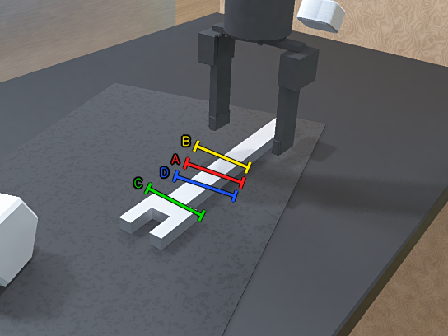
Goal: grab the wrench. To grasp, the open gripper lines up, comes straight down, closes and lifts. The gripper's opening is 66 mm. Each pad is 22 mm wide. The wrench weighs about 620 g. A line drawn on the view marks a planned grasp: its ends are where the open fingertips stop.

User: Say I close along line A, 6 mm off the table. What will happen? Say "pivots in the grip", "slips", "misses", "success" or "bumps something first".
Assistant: success
